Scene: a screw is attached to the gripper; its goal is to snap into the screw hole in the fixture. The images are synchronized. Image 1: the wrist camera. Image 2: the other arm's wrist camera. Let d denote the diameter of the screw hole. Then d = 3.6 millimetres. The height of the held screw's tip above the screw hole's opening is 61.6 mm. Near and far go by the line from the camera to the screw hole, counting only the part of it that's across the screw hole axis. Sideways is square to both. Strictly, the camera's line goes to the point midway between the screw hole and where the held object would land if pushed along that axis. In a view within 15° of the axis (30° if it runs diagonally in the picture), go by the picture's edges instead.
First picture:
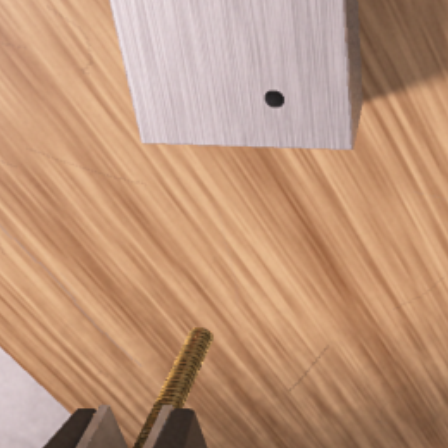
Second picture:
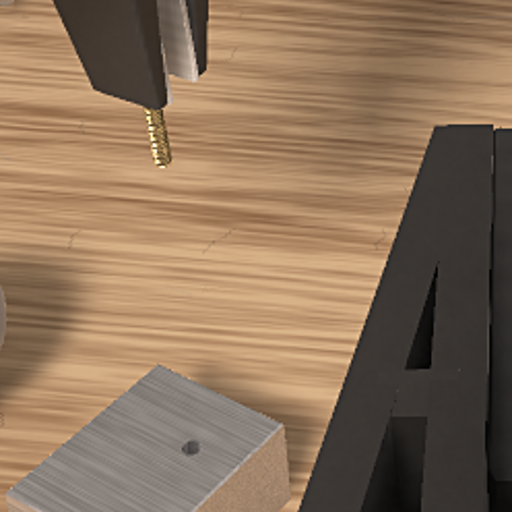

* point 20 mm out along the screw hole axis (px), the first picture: (252, 156)
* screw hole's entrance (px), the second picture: (192, 447)
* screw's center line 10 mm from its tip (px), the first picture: (172, 396)
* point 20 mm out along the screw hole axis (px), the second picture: (180, 363)
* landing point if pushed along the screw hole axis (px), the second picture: (200, 442)
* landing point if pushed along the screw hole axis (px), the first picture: (285, 101)
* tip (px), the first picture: (201, 335)
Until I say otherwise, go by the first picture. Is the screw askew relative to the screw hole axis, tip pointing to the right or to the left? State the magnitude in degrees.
right, 4°
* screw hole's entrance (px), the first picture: (274, 99)
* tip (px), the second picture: (163, 162)
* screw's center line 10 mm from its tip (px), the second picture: (153, 112)
